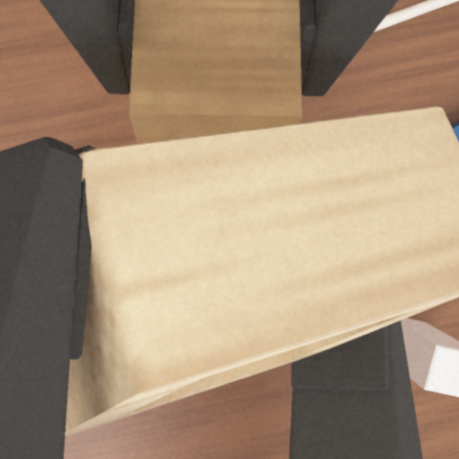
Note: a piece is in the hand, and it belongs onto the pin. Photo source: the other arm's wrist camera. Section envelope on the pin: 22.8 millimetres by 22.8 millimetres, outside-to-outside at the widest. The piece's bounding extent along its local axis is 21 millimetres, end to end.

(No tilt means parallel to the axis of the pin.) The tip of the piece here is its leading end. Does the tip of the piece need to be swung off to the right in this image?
Yes.
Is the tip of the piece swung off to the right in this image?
No.
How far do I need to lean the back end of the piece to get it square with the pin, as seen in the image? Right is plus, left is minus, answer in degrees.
-20°
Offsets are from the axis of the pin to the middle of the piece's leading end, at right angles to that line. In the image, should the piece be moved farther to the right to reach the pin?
Yes
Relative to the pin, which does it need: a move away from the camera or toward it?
away
